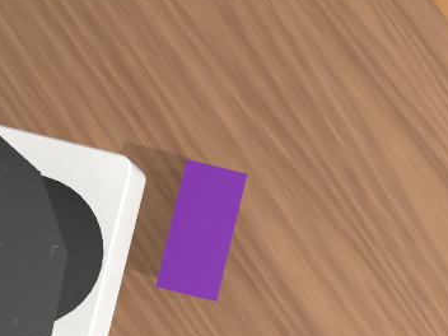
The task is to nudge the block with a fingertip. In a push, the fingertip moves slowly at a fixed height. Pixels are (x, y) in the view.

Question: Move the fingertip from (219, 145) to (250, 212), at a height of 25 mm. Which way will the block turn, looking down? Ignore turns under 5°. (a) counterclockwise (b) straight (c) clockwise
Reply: c
